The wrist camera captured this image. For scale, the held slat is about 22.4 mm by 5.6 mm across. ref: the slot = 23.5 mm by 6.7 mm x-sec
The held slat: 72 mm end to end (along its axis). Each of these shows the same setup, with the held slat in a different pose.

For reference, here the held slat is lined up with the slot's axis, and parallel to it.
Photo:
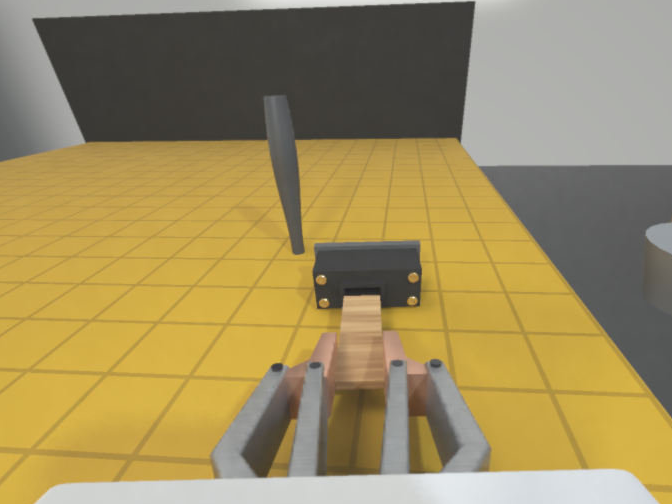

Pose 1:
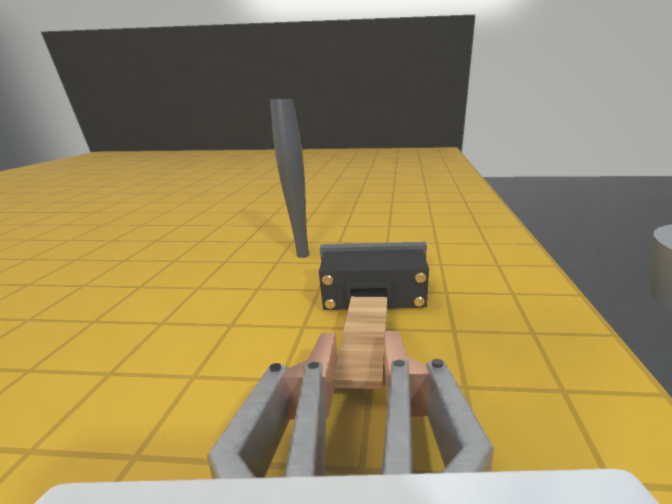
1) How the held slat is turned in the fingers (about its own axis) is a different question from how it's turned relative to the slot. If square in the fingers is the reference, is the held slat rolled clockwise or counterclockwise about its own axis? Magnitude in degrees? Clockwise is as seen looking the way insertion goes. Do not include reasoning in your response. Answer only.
Clockwise, 0.2 degrees
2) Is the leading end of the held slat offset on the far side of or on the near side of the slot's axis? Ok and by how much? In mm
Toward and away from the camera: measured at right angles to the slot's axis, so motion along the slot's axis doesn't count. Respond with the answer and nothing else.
Far side, 2.1 mm
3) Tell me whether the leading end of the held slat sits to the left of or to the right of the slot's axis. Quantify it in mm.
Right, 0.2 mm
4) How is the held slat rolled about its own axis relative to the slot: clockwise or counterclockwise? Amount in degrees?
Clockwise, 0.3 degrees
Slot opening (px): (368, 293)
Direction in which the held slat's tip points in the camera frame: [0.06, -0.53, 0.85]

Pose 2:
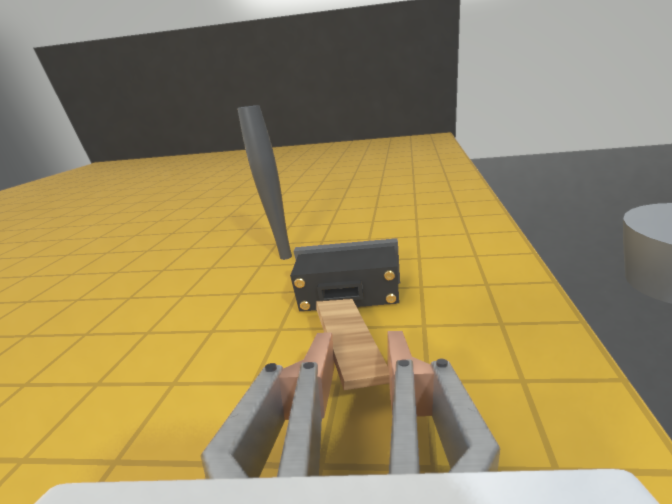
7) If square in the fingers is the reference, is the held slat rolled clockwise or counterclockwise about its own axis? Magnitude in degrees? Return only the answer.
Clockwise, 6.9 degrees
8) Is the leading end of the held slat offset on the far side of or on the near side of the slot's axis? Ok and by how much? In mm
Near side, 0.1 mm
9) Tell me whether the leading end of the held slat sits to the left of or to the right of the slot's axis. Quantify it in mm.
Left, 2.8 mm
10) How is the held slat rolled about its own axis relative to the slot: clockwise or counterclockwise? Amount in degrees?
Clockwise, 11.0 degrees
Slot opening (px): (340, 293)
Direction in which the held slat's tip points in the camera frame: [-0.31, -0.49, 0.82]

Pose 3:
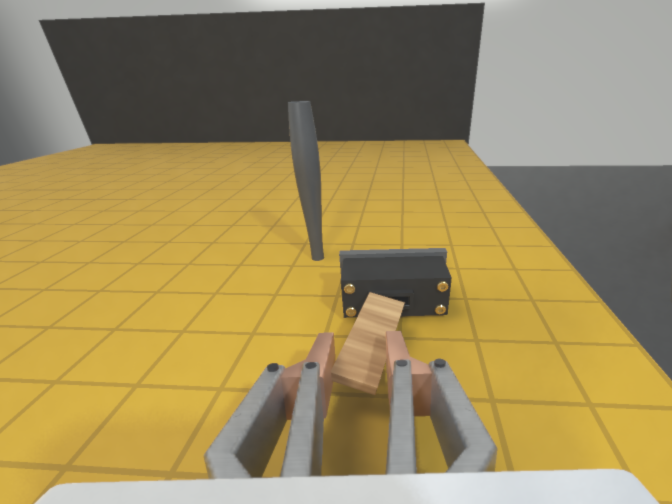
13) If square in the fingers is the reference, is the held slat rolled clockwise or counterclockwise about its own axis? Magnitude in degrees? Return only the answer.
Clockwise, 12.4 degrees
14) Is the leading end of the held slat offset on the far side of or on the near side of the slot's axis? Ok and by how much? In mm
Near side, 3.3 mm
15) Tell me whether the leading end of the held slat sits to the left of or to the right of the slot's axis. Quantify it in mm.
Left, 2.8 mm
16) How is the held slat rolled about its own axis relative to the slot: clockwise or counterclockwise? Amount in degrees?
Clockwise, 12.3 degrees
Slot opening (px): (390, 301)
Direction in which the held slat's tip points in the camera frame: [0.24, -0.52, 0.82]

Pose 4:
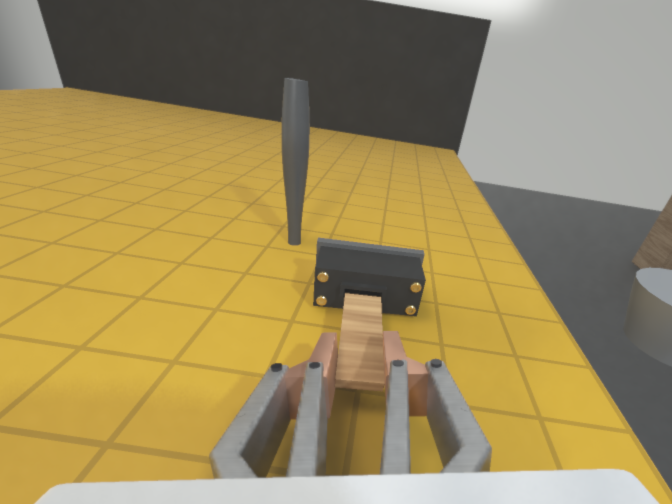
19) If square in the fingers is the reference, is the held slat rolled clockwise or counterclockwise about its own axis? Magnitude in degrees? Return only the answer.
Clockwise, 9.0 degrees
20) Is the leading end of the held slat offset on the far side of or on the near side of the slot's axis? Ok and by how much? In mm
Far side, 0.3 mm
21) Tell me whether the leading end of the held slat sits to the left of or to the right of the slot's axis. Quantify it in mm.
0.0 mm
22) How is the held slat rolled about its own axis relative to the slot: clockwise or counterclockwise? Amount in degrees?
0.0 degrees
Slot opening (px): (362, 295)
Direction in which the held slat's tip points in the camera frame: [-0.01, -0.55, 0.84]

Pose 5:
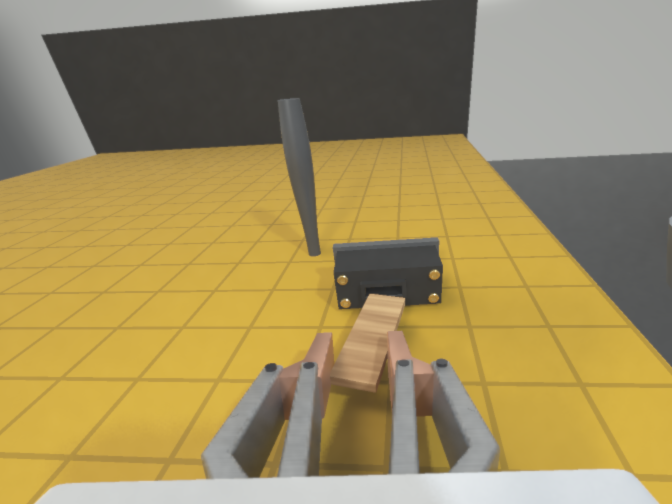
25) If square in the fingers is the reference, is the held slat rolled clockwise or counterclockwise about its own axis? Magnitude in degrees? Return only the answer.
Counterclockwise, 0.1 degrees
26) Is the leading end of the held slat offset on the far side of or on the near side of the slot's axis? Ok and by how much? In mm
Near side, 0.2 mm
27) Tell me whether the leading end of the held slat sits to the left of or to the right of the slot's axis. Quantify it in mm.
Right, 1.9 mm
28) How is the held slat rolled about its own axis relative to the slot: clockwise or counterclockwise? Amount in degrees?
Clockwise, 2.3 degrees
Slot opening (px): (383, 291)
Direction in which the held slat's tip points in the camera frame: [0.25, -0.54, 0.80]
